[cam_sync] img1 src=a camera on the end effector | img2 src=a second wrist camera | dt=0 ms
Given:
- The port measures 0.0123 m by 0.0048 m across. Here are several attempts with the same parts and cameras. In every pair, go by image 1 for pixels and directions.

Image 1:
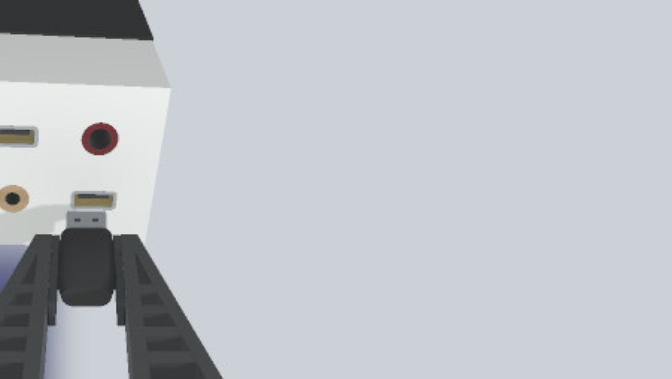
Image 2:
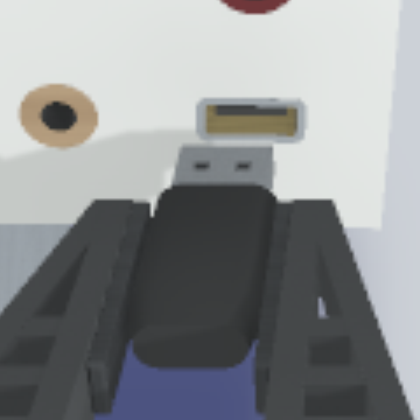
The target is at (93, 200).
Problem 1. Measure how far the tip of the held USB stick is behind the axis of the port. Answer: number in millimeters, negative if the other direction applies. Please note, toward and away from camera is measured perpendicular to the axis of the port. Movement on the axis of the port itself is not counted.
-0.6

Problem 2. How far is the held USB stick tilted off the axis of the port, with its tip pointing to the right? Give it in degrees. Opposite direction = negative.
+4

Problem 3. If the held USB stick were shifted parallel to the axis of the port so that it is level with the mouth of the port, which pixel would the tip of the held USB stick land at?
(84, 200)

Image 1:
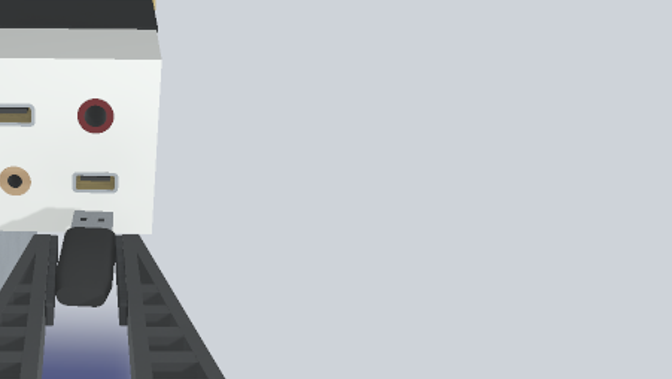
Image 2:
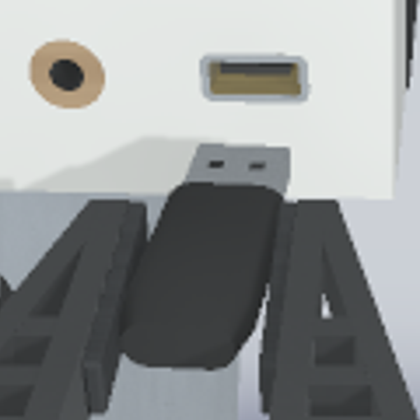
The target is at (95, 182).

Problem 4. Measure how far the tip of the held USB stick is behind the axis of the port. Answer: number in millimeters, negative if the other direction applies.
+5.7

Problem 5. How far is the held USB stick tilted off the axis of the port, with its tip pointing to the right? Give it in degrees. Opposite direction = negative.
+2

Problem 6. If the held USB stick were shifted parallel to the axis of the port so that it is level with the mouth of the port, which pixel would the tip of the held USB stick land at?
(95, 198)

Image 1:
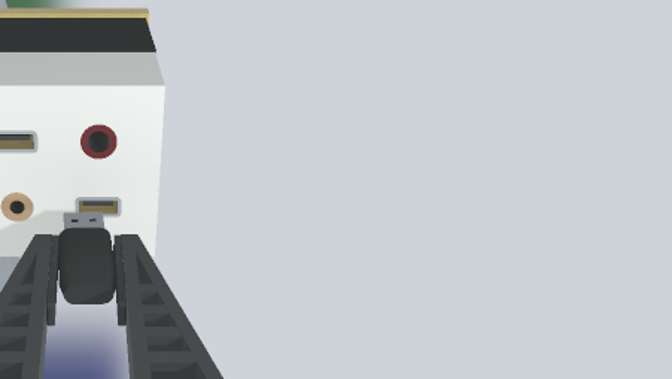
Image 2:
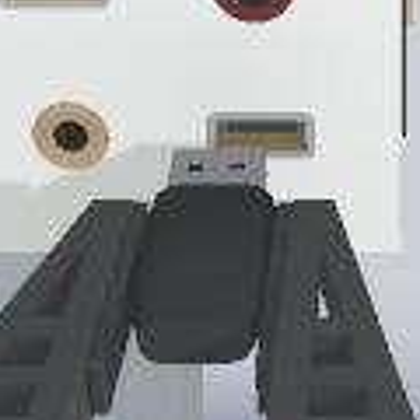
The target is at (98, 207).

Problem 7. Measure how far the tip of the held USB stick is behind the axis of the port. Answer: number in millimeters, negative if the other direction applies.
-0.1

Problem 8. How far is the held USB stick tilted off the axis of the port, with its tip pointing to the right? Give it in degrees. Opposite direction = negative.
-2

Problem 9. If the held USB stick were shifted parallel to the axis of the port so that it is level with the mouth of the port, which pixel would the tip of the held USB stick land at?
(83, 207)

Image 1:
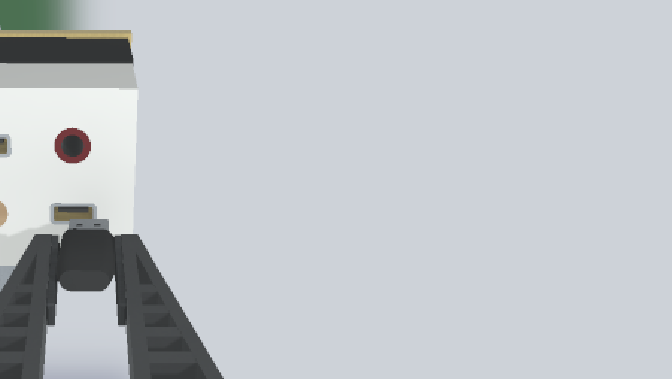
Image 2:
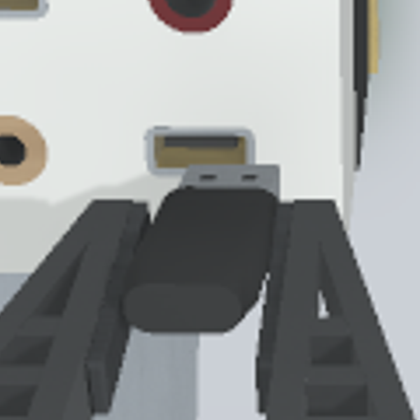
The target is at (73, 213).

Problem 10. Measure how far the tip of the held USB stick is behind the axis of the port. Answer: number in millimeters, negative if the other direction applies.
+1.9

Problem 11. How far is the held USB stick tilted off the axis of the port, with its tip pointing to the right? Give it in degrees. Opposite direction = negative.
+1

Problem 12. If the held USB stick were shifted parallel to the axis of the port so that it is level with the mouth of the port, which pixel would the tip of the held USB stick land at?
(89, 220)

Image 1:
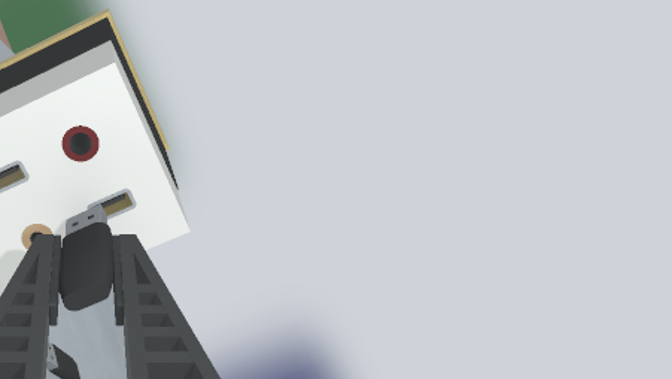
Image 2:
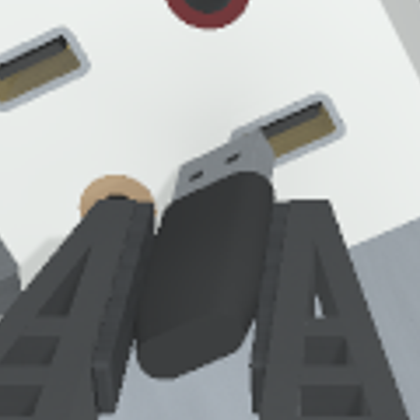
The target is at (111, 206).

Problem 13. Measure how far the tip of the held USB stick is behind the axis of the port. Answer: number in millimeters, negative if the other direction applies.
+2.3

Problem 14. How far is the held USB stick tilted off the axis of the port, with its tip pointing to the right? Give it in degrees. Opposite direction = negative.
0

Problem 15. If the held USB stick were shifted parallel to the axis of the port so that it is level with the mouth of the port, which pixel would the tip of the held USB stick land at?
(86, 214)

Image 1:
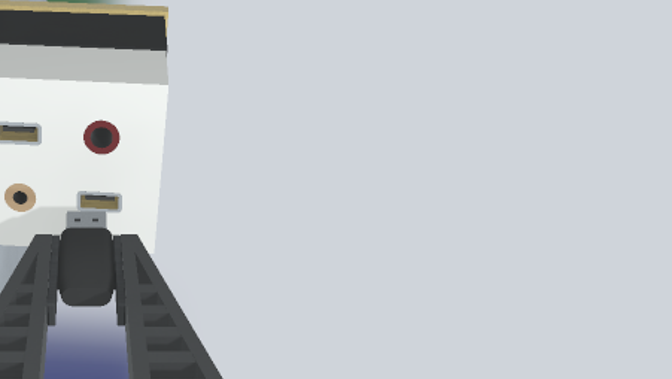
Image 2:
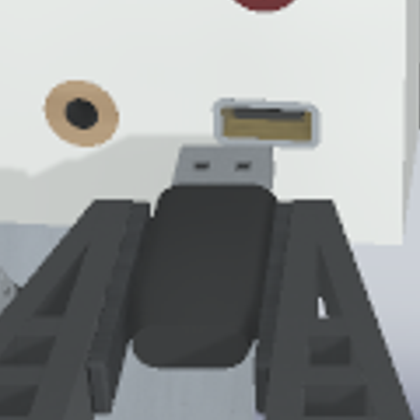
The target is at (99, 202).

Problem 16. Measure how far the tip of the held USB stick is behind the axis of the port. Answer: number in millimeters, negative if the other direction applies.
-0.1

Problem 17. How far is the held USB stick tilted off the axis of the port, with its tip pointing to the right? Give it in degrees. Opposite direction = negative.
-4

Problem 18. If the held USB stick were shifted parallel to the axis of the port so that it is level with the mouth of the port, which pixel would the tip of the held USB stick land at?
(89, 200)
